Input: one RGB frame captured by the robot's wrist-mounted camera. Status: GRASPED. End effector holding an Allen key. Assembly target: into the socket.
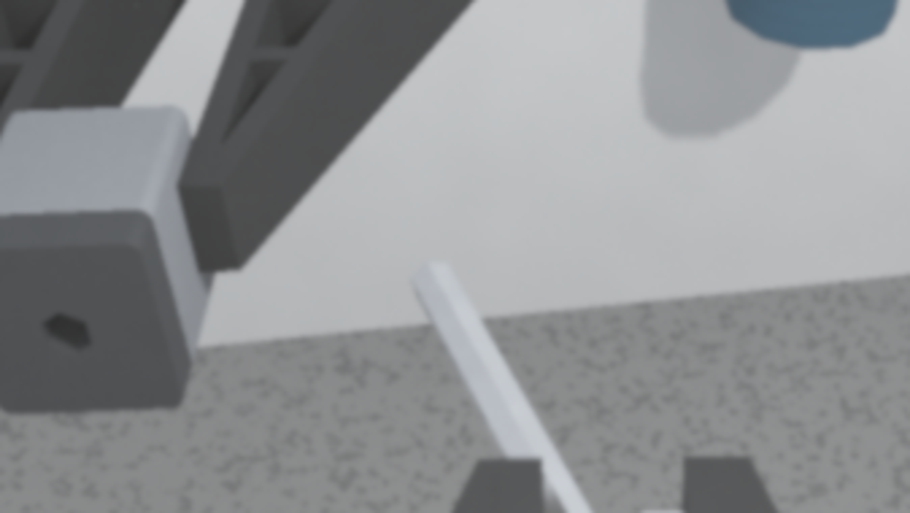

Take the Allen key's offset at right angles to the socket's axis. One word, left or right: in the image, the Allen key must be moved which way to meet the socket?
left

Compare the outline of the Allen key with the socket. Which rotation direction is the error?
Counterclockwise

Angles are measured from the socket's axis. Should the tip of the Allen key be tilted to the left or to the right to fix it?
The tip should be tilted to the right.

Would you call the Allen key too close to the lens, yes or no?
Yes

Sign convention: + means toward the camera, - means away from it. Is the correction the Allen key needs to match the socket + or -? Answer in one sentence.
The correction is -.

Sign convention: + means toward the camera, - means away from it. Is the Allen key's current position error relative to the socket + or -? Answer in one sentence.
The error is +.

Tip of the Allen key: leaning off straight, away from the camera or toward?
Away

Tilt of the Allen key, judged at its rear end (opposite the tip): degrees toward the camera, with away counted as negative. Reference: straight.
7°

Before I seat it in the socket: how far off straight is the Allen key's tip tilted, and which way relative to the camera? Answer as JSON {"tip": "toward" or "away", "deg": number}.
{"tip": "away", "deg": 7}
